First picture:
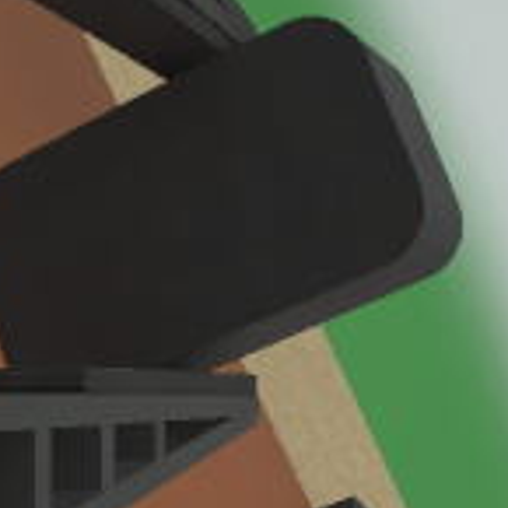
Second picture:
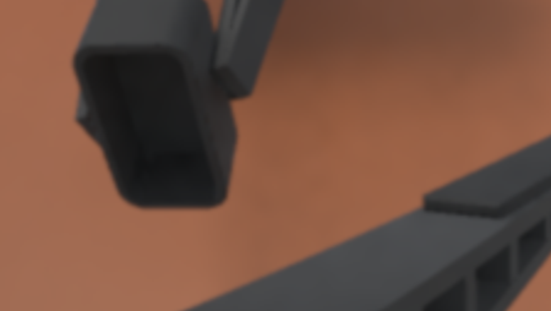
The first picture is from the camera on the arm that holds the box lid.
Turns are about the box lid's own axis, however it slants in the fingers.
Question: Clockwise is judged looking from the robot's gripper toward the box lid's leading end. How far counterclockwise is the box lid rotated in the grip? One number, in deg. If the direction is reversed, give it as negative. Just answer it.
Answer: +21

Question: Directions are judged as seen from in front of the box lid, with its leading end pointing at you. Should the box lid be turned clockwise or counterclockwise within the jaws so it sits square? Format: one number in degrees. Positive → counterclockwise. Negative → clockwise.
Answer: +21
